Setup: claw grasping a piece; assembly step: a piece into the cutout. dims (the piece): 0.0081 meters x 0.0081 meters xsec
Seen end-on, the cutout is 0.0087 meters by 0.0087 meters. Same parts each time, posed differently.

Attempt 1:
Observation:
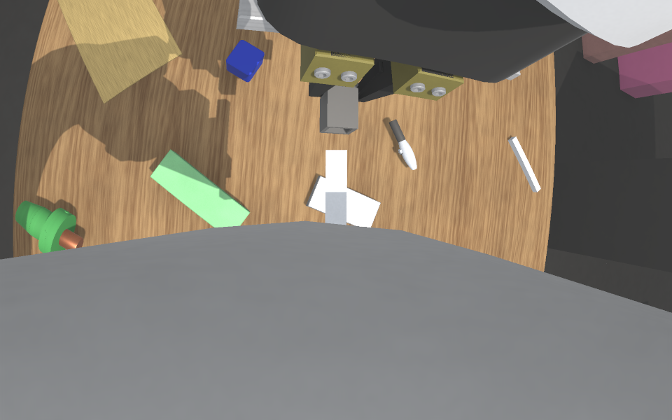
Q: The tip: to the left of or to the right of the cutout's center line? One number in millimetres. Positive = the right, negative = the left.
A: -0.6

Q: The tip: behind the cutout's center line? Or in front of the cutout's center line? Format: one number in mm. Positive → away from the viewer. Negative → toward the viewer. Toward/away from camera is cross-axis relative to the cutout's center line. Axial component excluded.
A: -2.9

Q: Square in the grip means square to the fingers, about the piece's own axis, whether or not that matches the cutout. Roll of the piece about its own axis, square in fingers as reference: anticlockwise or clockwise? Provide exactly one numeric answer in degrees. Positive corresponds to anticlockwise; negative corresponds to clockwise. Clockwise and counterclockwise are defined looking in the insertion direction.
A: 0

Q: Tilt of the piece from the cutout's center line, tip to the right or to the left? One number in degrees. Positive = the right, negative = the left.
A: 0

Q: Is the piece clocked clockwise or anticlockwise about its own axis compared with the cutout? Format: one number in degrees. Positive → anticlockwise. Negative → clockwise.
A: 17

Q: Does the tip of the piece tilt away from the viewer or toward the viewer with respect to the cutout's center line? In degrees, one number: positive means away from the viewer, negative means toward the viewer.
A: 0
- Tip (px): [336, 151]
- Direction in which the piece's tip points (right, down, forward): [0.01, -1.00, 0.00]
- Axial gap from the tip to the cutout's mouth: 9.0 mm

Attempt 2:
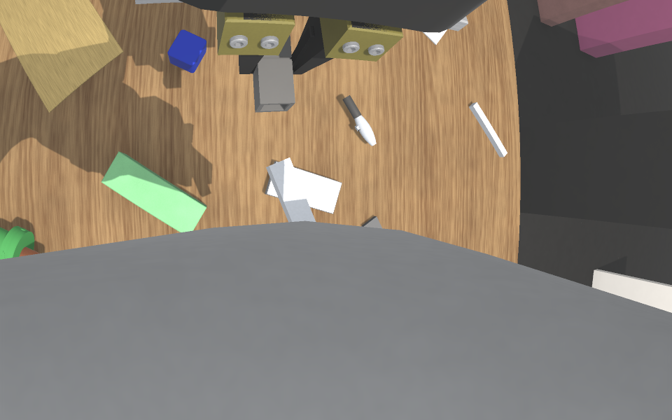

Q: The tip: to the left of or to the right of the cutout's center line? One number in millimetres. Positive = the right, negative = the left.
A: -0.5

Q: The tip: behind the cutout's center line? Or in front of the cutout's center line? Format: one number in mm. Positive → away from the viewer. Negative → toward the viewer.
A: 2.4

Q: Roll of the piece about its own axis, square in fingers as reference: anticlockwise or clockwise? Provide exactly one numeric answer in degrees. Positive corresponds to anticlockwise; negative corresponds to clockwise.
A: -21

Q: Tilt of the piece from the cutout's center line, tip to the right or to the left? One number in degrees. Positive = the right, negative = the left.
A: -17

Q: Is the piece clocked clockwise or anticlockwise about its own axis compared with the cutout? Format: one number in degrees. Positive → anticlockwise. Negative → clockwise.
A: 2

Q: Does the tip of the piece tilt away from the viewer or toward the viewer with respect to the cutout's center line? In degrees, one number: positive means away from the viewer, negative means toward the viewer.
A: -5
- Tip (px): [277, 162]
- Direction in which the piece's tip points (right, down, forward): [-0.36, -0.92, -0.17]
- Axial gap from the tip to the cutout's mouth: 20.0 mm

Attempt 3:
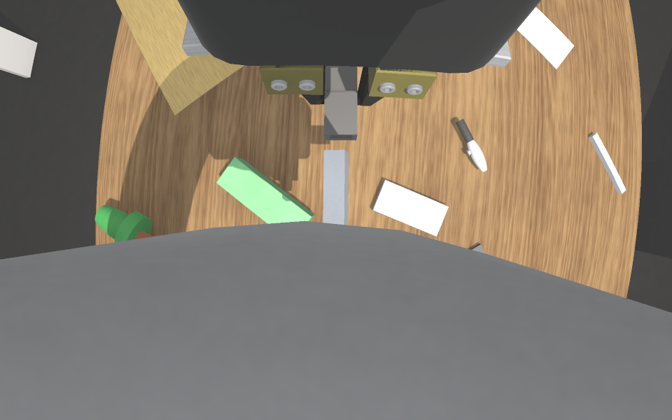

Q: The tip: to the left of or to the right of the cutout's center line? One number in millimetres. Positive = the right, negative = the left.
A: -1.6

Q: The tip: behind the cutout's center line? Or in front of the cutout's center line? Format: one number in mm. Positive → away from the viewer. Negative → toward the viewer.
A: -0.3

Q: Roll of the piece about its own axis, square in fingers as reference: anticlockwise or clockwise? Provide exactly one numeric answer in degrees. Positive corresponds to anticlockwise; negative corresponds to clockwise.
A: 11

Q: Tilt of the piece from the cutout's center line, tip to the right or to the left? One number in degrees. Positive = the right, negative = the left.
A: 0

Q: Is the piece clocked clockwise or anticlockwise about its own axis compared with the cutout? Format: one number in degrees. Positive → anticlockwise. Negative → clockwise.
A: 11

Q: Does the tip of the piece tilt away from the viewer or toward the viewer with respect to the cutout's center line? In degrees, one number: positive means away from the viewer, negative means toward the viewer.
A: 0
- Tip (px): [336, 151]
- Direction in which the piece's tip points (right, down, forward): [0.01, -1.00, 0.00]
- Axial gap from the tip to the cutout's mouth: 5.7 mm

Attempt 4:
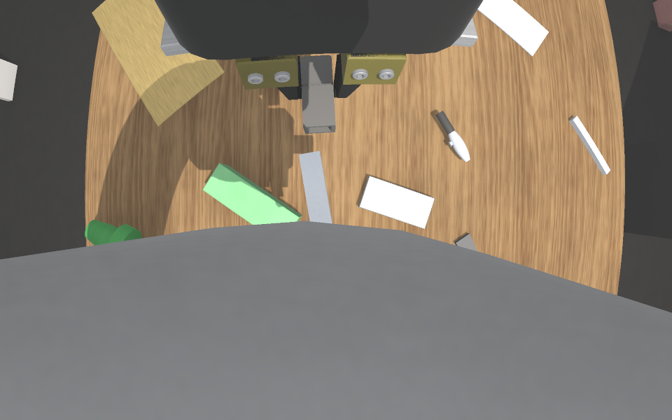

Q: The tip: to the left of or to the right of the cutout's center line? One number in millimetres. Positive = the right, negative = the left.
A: -4.4

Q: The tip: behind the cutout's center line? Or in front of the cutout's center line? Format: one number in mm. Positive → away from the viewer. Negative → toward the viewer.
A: -0.7

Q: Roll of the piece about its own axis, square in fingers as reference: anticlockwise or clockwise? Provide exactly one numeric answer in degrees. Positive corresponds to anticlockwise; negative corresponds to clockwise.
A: 0

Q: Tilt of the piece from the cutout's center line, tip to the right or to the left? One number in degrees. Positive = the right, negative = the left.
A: -6

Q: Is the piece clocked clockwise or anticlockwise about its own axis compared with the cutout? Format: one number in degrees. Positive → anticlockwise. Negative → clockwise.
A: 2

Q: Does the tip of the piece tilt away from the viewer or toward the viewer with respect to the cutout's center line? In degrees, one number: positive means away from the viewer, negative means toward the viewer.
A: 2
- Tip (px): [310, 154]
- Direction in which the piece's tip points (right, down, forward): [-0.17, -0.99, 0.03]
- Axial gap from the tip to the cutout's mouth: 10.0 mm

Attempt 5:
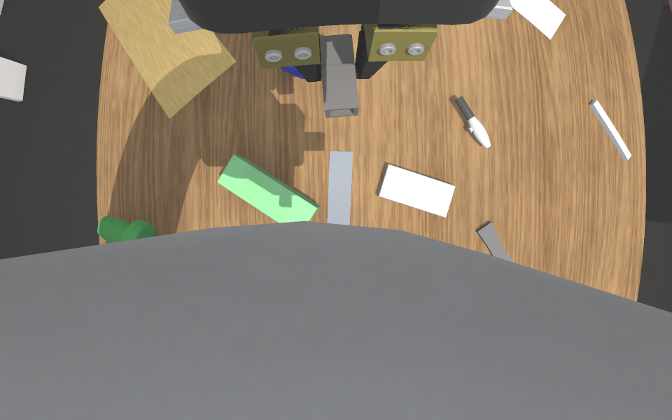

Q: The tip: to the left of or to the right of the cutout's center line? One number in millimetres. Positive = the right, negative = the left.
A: -1.3

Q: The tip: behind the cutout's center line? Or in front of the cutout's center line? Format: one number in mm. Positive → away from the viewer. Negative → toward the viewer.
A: -3.3

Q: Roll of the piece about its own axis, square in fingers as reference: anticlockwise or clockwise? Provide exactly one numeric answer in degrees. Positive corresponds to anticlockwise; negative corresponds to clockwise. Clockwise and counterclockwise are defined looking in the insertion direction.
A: 0

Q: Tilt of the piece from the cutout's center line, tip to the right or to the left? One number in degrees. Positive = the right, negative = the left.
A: 7

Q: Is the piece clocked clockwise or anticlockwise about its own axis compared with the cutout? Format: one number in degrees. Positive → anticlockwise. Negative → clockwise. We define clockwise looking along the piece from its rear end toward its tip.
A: -1

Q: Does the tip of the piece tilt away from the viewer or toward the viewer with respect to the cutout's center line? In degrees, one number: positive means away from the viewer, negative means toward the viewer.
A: -10
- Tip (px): [341, 151]
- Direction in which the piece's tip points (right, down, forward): [0.04, -0.98, -0.18]
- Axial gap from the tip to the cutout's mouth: 15.1 mm

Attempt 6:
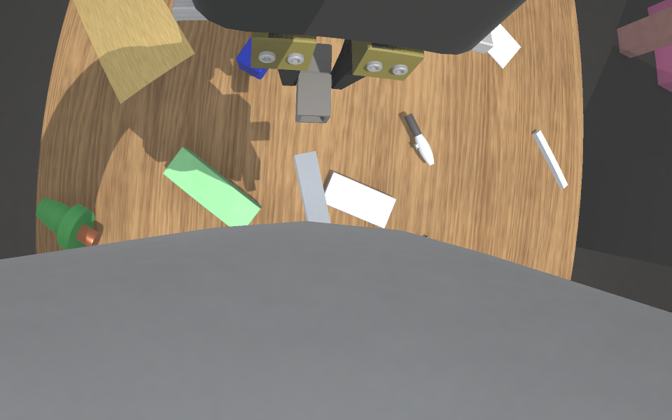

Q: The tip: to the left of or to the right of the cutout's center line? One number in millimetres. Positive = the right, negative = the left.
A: -2.9

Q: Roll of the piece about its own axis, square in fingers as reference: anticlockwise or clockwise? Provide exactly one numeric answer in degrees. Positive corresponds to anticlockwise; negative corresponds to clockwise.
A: -11

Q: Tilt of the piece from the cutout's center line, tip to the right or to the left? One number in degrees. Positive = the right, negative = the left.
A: -12

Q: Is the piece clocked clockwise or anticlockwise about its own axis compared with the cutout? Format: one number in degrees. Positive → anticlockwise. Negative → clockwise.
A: 0

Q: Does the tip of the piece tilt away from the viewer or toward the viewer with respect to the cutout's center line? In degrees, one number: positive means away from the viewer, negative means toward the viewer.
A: -2
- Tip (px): [304, 154]
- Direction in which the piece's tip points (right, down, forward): [-0.20, -0.98, -0.05]
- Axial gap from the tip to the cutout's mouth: 14.0 mm

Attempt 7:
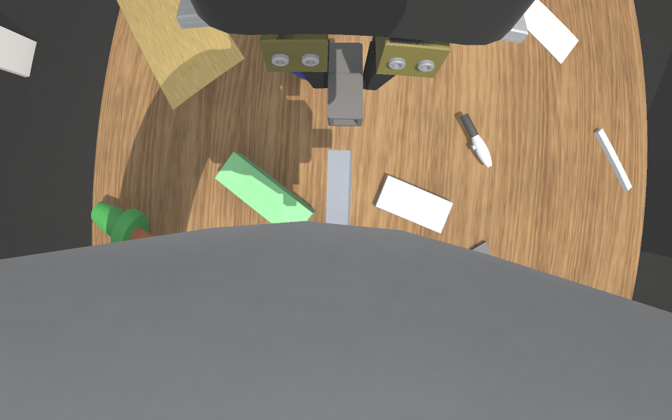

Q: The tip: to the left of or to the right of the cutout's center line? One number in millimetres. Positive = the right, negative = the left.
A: -1.6

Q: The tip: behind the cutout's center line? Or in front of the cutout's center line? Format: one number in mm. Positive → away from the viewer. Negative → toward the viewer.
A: 3.6

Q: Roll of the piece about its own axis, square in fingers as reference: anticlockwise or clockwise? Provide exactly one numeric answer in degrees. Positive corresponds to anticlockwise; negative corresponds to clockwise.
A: 7

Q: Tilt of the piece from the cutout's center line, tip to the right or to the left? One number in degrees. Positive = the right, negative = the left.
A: 1

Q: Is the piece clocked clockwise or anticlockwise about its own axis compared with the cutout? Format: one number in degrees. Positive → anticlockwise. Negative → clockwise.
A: 7

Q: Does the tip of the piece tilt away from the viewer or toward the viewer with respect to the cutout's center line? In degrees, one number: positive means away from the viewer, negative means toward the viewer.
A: -5
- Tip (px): [340, 150]
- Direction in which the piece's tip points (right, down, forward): [0.03, -1.00, -0.09]
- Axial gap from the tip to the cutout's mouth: 10.1 mm

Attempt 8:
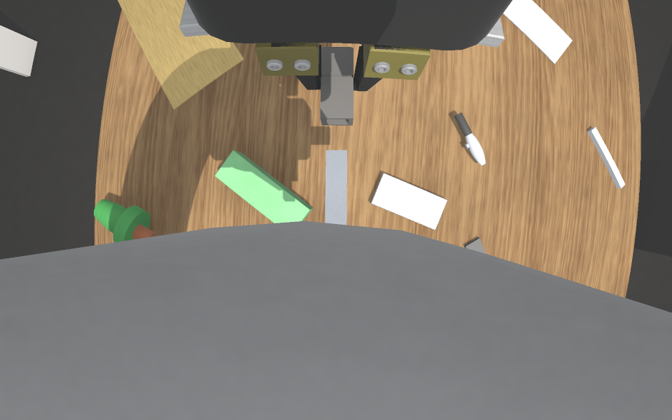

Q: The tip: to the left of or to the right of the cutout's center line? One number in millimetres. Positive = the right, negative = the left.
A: 0.0

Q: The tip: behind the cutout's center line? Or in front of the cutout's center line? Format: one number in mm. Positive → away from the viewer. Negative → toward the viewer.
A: 0.0

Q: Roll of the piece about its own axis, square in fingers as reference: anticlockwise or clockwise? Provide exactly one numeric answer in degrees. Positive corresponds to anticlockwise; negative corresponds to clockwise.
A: 0

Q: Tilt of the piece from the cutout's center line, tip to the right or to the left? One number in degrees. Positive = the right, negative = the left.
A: 0

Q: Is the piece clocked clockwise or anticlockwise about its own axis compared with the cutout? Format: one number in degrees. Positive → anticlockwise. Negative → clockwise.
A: 0

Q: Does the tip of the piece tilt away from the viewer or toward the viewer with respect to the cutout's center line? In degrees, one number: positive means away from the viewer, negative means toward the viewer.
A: 0
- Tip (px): [336, 151]
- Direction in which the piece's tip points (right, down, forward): [0.01, -1.00, 0.00]
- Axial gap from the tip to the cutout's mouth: 11.9 mm
